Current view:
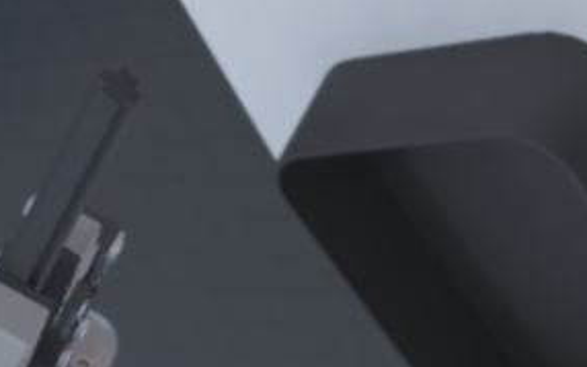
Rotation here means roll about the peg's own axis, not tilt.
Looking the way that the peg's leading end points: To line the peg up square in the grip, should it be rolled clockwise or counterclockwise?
clockwise
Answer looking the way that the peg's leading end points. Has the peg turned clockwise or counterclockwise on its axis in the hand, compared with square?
counterclockwise
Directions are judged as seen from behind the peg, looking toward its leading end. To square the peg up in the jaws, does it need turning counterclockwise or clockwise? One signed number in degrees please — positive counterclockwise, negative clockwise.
-9.9
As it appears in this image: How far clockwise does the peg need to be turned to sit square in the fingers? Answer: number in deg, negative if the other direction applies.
-9.9
